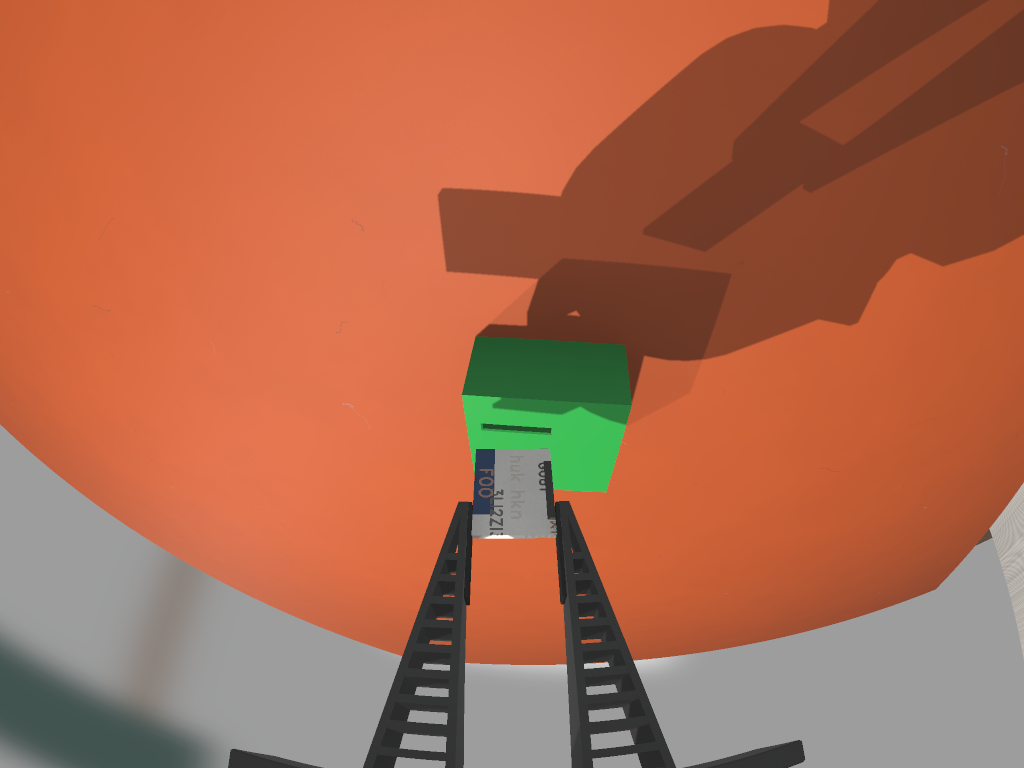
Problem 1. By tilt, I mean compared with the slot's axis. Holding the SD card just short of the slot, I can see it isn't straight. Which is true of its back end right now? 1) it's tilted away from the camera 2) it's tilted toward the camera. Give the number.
2
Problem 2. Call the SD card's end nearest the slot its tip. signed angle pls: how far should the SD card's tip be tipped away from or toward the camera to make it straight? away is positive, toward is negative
-6°
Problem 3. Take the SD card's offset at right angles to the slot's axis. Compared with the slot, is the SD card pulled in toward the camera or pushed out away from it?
Pulled in
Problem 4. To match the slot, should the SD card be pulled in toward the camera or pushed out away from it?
Pushed out
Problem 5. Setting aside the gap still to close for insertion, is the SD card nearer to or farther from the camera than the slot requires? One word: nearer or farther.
nearer
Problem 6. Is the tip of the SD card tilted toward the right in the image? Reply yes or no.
no
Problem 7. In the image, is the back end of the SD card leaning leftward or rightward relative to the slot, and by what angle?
Rightward, 6°
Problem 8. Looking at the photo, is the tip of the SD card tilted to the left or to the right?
To the left.
